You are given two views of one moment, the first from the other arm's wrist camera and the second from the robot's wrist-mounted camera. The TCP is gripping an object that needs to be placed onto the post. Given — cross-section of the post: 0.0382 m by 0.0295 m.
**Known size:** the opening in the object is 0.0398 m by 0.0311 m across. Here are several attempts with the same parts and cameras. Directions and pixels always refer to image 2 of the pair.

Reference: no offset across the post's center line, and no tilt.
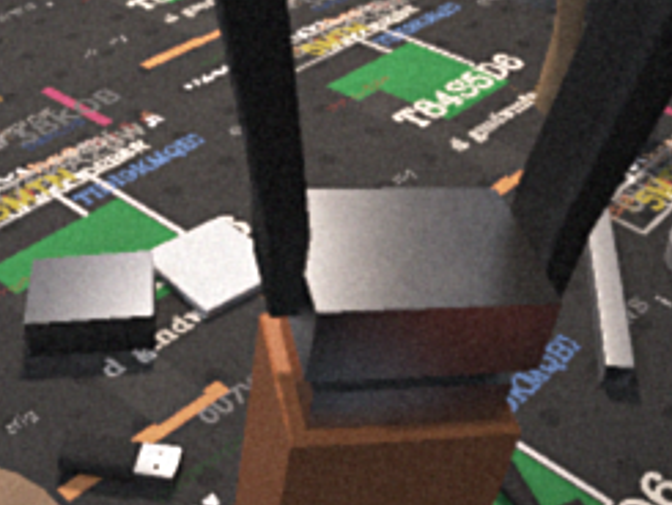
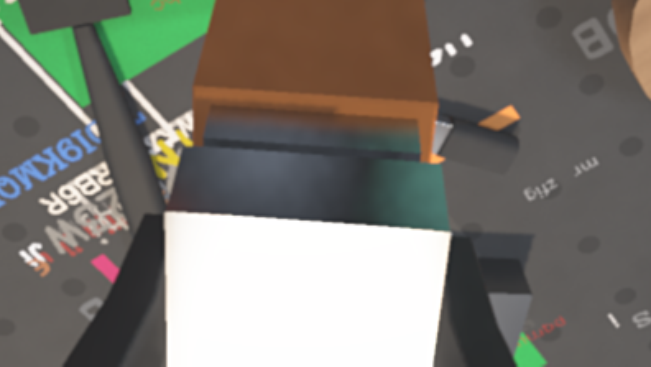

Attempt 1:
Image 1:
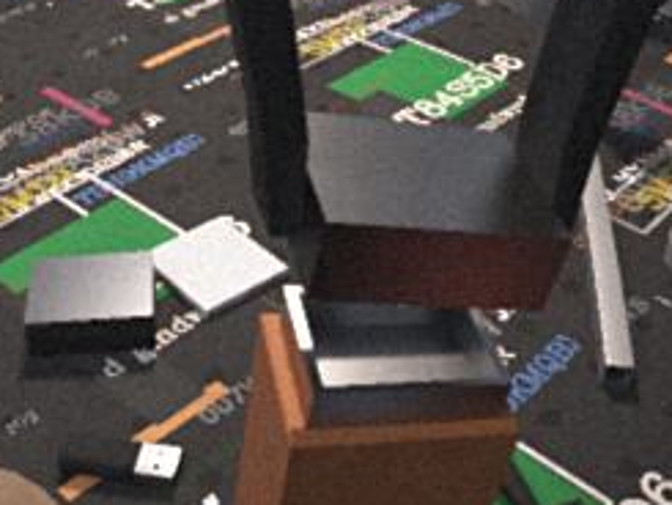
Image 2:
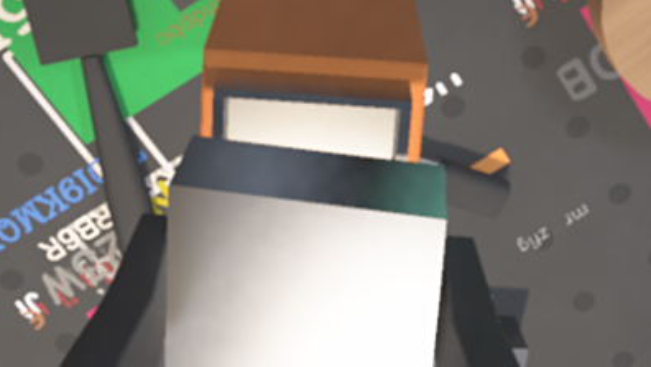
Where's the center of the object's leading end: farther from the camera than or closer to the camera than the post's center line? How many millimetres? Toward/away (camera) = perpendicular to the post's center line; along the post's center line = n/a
3 mm farther
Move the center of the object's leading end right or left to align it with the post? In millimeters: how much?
1 mm left
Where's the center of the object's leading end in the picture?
[311, 237]
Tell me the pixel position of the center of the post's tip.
[308, 164]
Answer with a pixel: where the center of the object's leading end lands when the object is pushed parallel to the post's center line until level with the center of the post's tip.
[314, 179]
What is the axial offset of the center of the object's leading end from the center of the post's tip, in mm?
18

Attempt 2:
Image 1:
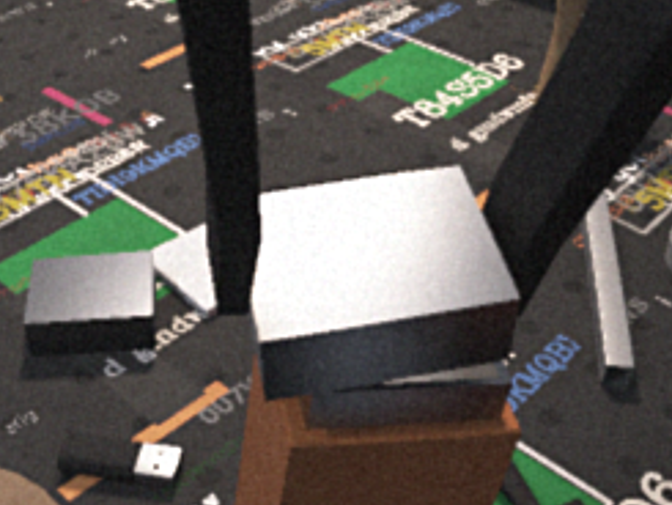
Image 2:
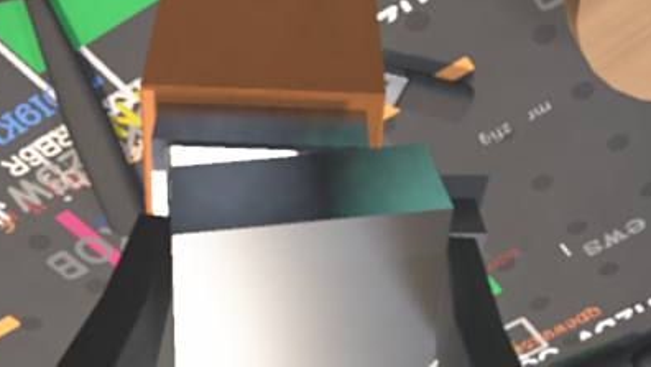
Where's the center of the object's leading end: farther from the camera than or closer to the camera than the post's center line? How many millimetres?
1 mm closer
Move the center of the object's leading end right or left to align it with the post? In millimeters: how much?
7 mm left
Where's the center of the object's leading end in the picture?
[295, 232]
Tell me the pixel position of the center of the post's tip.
[258, 203]
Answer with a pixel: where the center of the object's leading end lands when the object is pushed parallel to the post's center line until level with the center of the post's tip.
[296, 202]
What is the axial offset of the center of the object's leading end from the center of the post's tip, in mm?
7

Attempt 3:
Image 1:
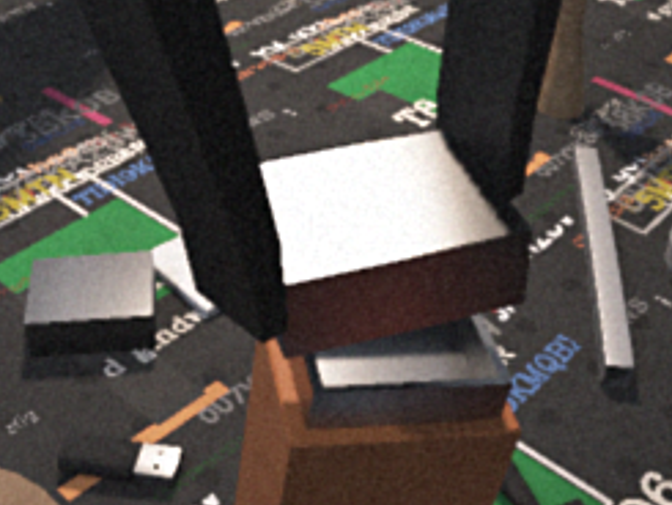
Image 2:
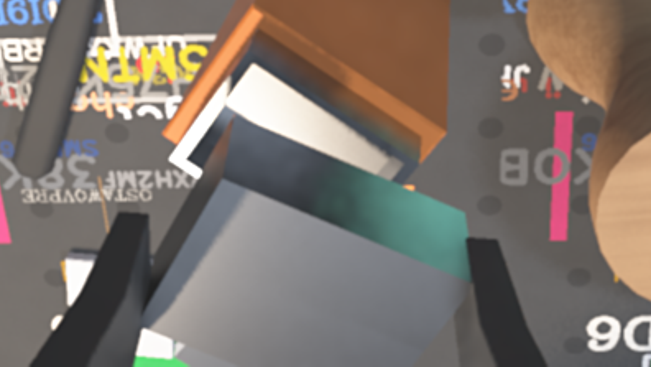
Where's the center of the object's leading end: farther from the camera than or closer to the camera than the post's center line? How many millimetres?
3 mm farther
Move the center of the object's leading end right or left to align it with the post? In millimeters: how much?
6 mm left
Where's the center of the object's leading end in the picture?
[306, 232]
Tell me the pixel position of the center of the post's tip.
[291, 161]
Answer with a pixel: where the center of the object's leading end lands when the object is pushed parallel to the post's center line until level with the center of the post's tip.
[317, 184]
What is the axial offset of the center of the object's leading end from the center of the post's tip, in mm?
14

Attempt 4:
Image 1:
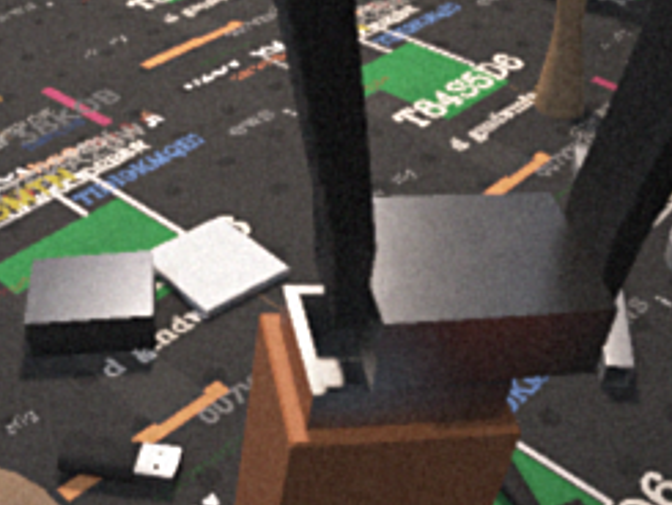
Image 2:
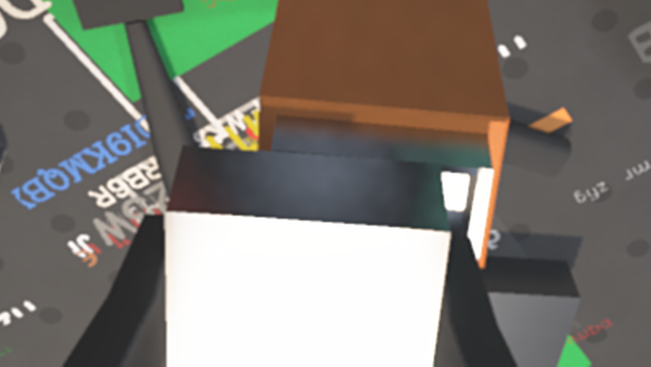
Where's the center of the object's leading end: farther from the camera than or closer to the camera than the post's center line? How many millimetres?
0 mm
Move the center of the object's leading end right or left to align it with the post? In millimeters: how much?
12 mm right
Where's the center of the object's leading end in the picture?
[306, 232]
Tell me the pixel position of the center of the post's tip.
[374, 224]
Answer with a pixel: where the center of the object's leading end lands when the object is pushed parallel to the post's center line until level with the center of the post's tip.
[308, 216]
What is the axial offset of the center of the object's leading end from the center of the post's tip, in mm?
4

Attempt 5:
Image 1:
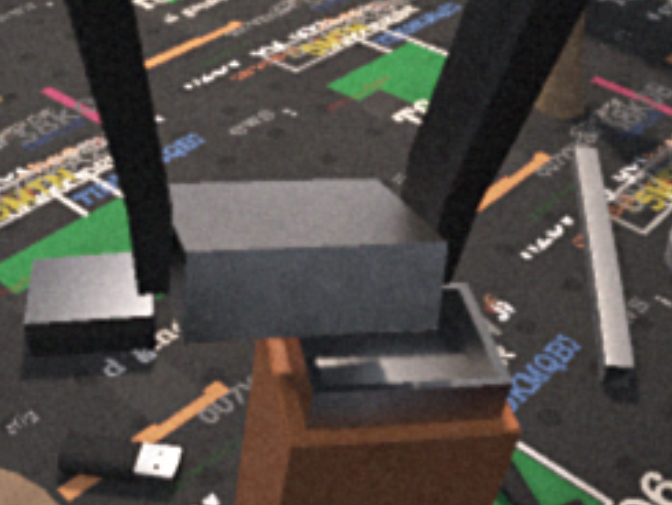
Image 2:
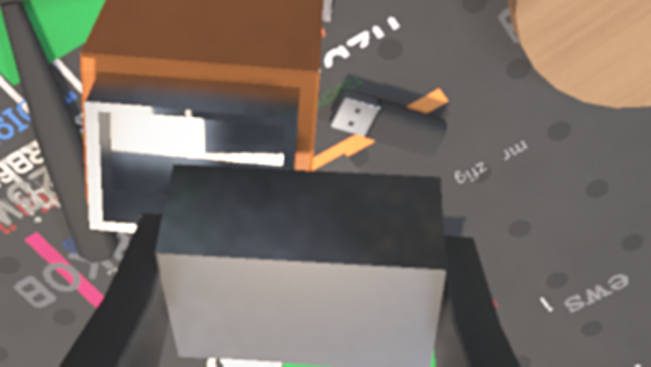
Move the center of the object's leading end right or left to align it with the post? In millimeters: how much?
22 mm left
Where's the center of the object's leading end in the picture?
[307, 226]
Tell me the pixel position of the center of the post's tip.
[190, 175]
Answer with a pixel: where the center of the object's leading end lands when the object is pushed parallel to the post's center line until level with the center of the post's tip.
[309, 186]
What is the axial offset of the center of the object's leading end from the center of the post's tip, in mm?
10
